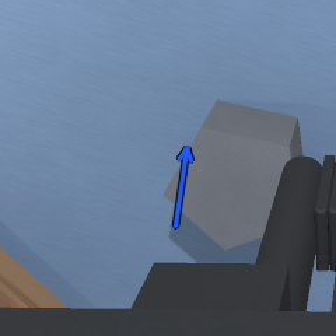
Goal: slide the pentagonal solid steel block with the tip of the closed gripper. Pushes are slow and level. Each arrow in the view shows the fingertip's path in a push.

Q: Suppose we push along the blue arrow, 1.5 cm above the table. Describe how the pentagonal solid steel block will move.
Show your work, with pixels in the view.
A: The push goes from (175, 226) to (187, 148).
In the view, it goes mostly up.
The center of mass is at (242, 173).
The push's line passes left of the center of mass.
Pushing up, left of the center of mass, turns it clockwise.
Answer: It slides, and turns clockwise by about 35° (seen from above).
